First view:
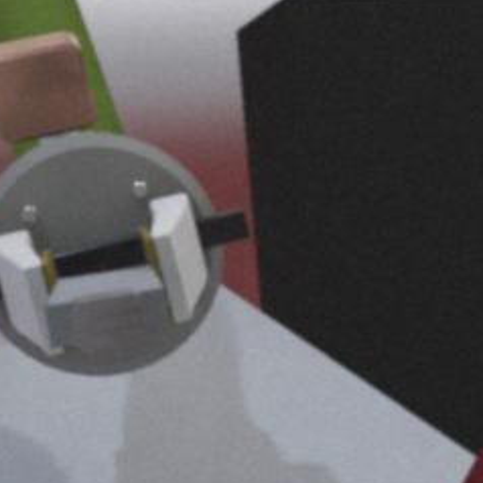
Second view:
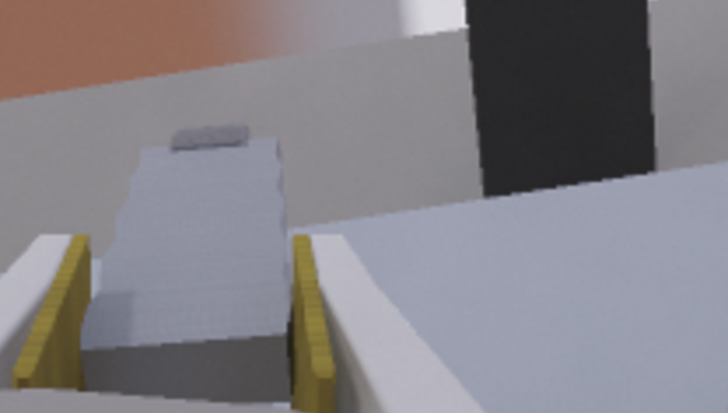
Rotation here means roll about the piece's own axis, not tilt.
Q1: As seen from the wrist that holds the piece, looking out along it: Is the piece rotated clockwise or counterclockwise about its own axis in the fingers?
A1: Counterclockwise
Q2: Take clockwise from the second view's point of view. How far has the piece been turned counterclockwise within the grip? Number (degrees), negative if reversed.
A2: 5.3
